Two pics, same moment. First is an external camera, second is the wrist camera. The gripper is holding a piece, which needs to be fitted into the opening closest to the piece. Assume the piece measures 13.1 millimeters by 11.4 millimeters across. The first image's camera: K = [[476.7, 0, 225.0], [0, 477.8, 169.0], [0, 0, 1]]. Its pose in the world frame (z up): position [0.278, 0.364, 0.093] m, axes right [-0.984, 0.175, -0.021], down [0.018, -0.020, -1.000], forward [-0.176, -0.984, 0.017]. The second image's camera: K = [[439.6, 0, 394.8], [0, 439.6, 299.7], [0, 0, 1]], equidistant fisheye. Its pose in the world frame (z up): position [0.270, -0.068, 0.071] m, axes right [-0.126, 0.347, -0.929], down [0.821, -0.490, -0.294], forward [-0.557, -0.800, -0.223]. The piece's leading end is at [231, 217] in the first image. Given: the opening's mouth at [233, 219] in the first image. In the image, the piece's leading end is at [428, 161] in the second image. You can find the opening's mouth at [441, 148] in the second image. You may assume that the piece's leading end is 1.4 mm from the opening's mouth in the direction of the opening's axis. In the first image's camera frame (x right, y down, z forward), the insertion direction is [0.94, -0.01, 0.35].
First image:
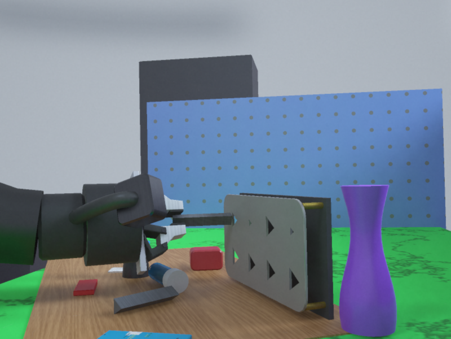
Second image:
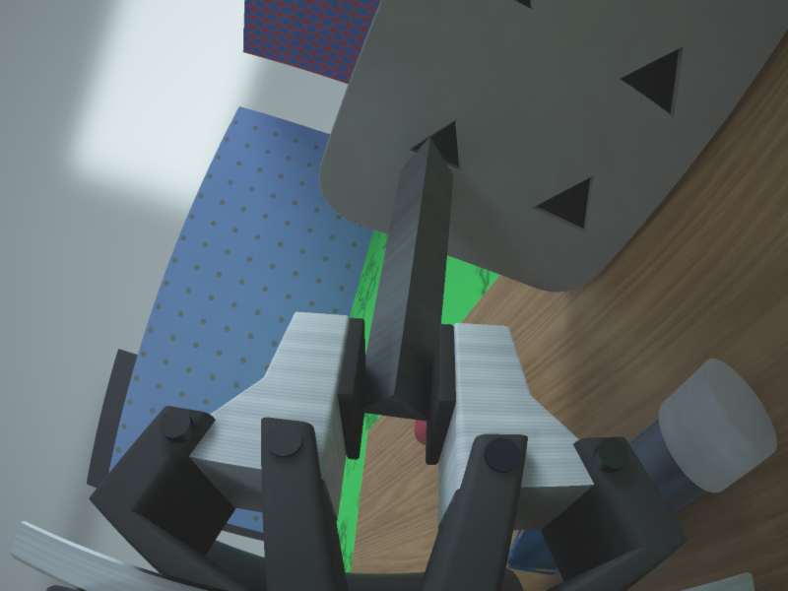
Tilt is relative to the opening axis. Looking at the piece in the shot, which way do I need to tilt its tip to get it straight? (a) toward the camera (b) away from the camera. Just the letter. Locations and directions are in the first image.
b
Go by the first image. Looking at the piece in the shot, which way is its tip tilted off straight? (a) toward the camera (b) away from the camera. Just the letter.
a
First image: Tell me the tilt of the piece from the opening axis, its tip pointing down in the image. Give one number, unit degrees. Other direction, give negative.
1
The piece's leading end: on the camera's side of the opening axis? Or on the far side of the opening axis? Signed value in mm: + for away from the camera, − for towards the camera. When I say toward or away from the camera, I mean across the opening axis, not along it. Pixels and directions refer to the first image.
3.8
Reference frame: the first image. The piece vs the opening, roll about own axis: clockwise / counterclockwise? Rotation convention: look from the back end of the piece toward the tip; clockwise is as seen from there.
counterclockwise
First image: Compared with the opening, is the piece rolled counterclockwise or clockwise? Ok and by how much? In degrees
counterclockwise, 19 degrees
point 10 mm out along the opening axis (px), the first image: [225, 220]
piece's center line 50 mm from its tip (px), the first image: [183, 219]
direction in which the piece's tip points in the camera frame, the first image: [0.99, -0.02, 0.14]
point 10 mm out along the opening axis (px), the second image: [442, 167]
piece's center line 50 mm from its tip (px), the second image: [402, 347]
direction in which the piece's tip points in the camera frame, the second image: [0.13, -0.84, 0.53]
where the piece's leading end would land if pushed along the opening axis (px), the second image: [428, 158]
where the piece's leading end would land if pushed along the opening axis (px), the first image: [232, 217]
